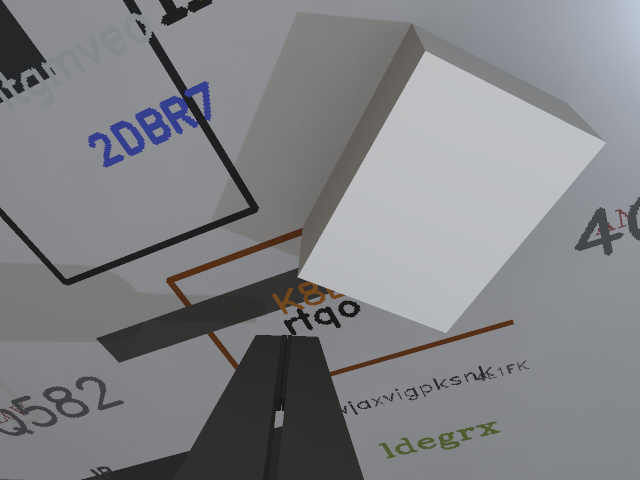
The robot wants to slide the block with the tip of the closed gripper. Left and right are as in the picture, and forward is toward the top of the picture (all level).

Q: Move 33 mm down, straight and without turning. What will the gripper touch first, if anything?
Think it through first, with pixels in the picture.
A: Path of the gripper's tip: (287, 341) to (295, 263)
Height above the table: 12 mm to -21 mm
After 13 mm, a finger hits the table at (294, 301).
Answer: The table
